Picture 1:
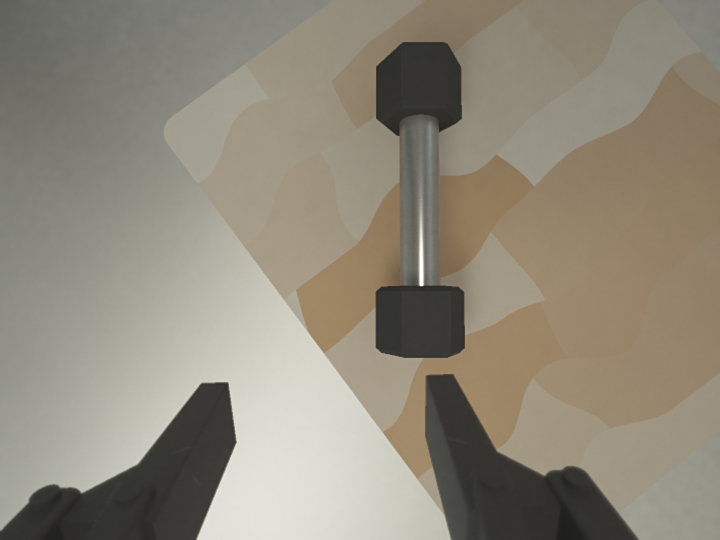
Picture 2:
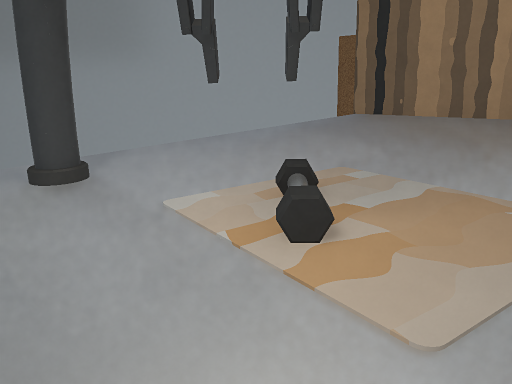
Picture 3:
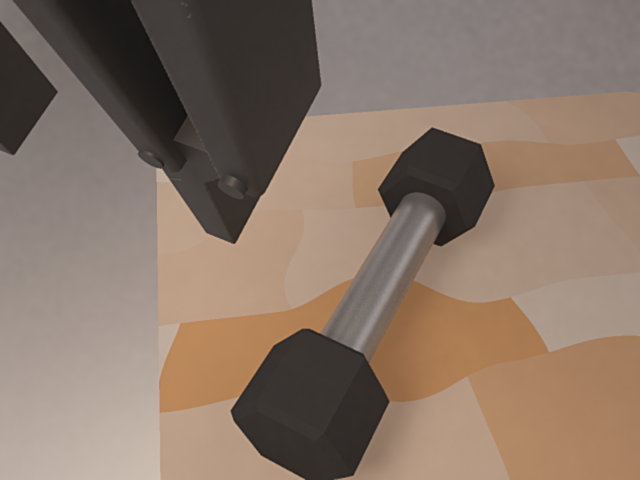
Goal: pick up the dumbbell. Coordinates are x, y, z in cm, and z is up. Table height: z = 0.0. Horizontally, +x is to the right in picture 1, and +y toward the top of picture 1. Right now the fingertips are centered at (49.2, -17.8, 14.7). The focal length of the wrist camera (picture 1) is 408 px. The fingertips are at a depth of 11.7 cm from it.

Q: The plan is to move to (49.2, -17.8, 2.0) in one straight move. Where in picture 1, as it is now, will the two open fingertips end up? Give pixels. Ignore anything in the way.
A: (299, 353) and (391, 350)

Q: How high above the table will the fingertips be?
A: 2.0 cm

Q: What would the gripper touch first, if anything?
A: The dumbbell

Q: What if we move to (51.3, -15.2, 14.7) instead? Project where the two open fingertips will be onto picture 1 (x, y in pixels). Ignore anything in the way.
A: (306, 323) and (496, 317)

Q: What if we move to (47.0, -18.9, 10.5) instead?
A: (208, 413) and (351, 408)

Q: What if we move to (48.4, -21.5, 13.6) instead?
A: (216, 527) and (396, 520)

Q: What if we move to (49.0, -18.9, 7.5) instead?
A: (276, 393) and (395, 389)
